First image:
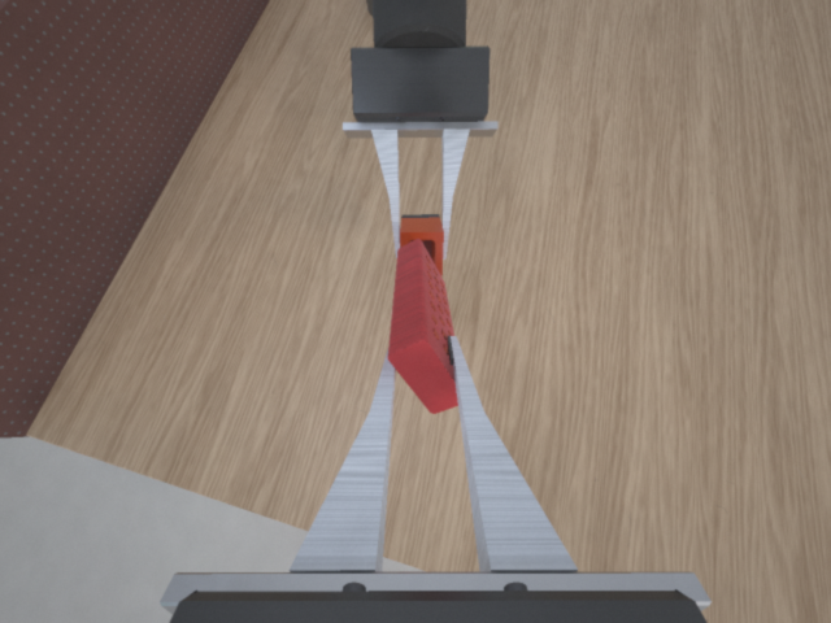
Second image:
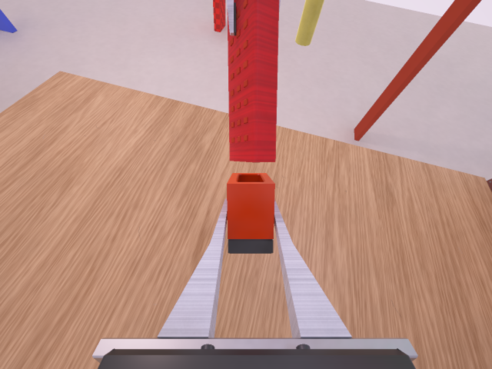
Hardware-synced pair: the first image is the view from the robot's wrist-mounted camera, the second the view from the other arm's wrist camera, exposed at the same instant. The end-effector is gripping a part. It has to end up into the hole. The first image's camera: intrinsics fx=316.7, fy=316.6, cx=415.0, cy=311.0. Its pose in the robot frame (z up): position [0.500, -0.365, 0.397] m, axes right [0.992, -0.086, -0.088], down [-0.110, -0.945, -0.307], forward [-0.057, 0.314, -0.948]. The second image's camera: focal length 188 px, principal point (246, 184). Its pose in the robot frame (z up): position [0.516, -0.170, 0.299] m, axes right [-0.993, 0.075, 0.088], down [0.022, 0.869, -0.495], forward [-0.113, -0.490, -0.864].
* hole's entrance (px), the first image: (421, 267)
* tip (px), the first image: (422, 267)
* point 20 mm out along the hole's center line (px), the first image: (422, 278)
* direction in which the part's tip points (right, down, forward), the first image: [-0.01, -0.55, 0.84]
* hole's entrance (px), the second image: (250, 177)
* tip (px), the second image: (250, 161)
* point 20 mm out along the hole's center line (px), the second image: (250, 153)
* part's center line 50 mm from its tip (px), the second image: (250, 95)
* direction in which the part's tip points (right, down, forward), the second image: [0.00, 0.99, 0.15]
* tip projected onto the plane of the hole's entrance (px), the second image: (250, 178)
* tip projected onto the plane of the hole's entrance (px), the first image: (421, 260)
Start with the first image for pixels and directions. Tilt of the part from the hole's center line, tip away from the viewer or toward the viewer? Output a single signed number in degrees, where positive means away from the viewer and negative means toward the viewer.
-2
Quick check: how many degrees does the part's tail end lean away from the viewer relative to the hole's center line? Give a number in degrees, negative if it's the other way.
2
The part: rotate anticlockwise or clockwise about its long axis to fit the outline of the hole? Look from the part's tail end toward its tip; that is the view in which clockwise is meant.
clockwise
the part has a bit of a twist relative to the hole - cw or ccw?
ccw
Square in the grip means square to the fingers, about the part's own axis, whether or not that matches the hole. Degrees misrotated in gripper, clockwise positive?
-28°
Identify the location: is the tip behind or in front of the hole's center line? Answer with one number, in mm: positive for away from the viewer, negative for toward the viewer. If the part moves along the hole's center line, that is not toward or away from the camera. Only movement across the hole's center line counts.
-6
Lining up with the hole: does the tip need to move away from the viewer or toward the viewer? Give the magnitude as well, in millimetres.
away, 6 mm
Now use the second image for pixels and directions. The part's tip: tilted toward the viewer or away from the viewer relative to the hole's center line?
toward
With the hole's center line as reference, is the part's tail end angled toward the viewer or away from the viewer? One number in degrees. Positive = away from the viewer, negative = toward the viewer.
2
